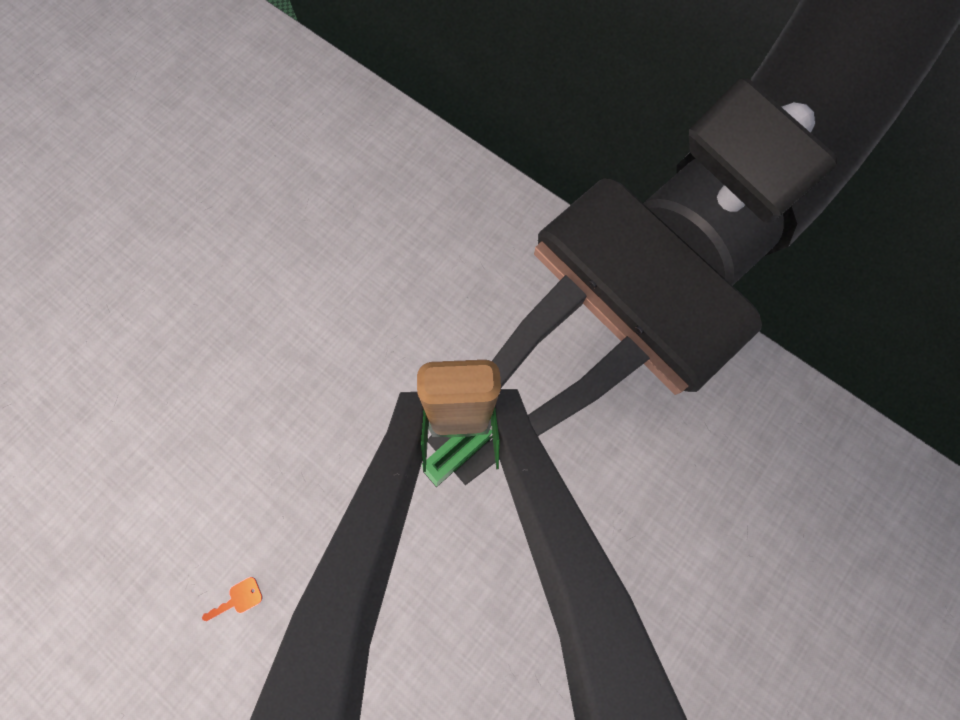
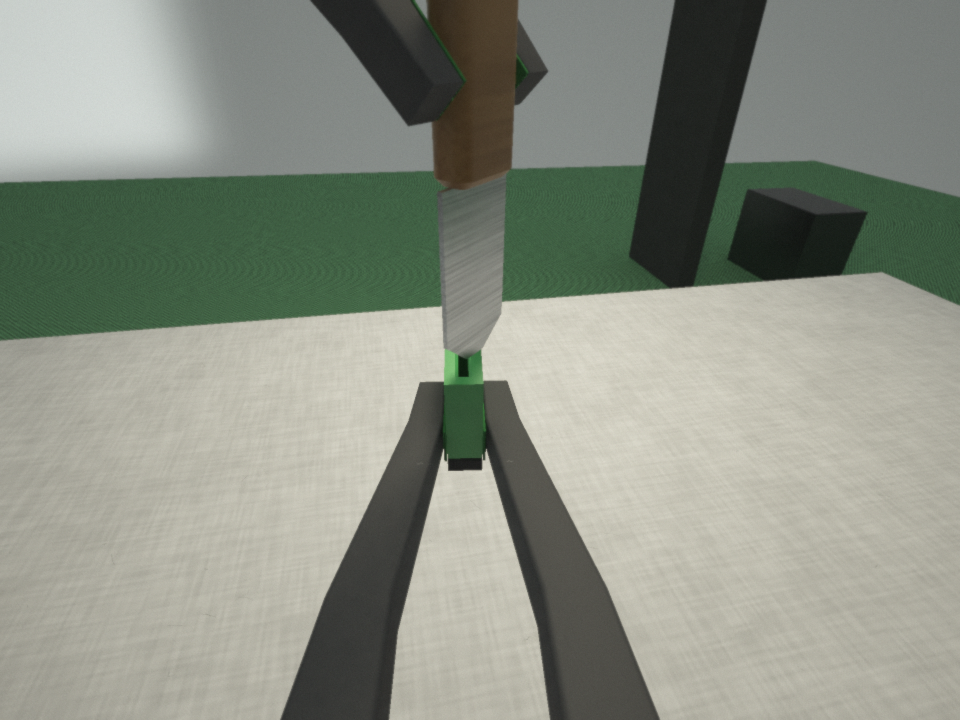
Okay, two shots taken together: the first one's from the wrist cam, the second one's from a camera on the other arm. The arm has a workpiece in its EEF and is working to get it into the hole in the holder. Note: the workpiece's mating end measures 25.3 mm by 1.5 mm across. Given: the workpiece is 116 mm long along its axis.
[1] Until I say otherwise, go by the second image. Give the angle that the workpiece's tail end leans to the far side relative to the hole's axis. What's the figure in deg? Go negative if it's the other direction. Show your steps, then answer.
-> If it were straight, the workpiece would be seen about 52° from end-on
It's seen about 56° from end-on
Its tail end leans 56 - 52 = 4° to the far side, so its leading end points to the near side
=> 4
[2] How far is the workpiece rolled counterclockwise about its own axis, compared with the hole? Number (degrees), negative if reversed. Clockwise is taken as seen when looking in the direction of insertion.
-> -39
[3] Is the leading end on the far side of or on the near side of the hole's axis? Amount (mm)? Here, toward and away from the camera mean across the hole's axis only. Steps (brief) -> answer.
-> Leading end at [474, 353], hole at [463, 346]
Gap along the axis ≈ 0.6 mm
Pushed straight in, it lands at [474, 354]
Its miss has a component of 8.6 px to the near side
Scale that way ≈ 2.05 px/mm
Offset = 8.6 / 2.05 = 4.2 mm
=> 4.2 mm to the near side
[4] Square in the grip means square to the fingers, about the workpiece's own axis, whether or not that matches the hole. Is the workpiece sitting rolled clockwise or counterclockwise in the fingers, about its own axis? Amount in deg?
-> 1° counterclockwise
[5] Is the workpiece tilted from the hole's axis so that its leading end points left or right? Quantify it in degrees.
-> 0°
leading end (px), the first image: [460, 436]
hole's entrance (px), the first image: [457, 447]
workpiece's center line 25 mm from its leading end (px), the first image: [460, 428]
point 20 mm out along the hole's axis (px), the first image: [460, 440]
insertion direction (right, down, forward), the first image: [-0.09, 0.32, 0.94]
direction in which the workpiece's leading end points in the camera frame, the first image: [-0.03, 0.27, 0.96]
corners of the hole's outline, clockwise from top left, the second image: [457, 321], [467, 320], [468, 375], [458, 375]
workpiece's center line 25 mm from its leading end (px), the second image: [474, 274]
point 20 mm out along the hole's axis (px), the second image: [461, 288]
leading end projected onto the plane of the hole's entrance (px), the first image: [460, 436]
